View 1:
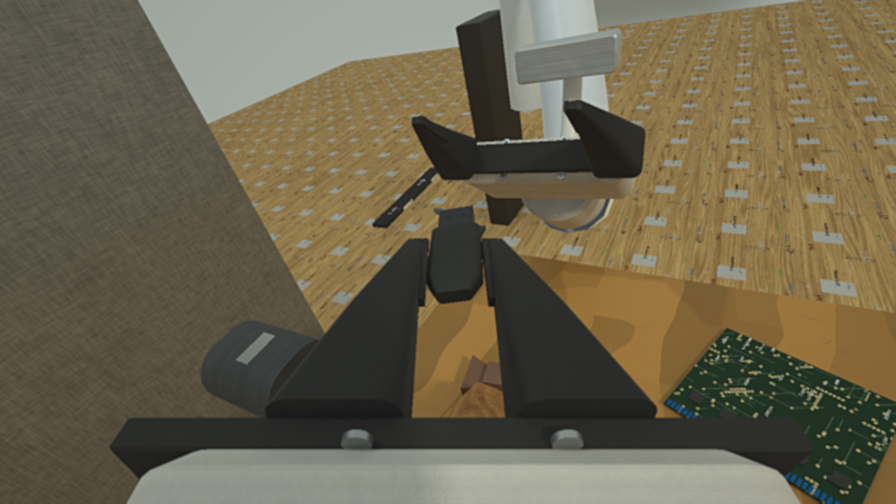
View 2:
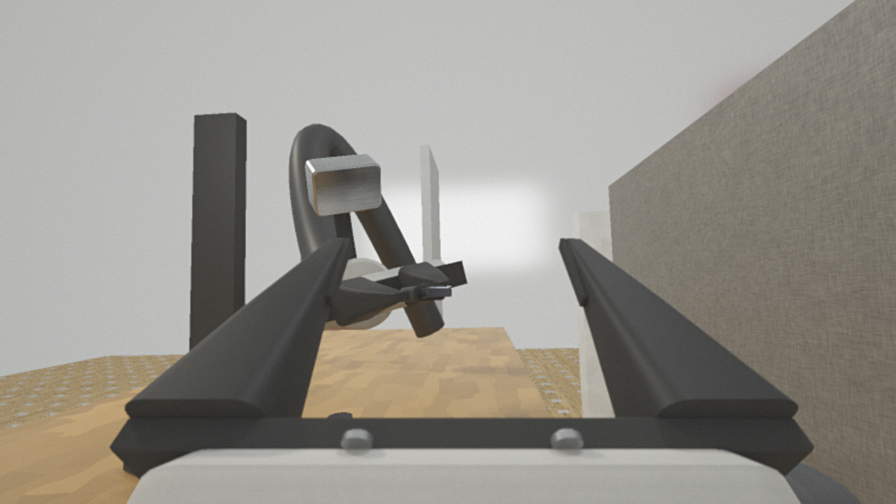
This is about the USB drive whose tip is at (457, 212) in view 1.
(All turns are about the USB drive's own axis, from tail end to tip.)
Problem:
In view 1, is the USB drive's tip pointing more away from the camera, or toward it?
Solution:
away
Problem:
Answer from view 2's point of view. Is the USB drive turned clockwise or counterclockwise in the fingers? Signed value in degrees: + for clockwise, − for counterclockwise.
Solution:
12
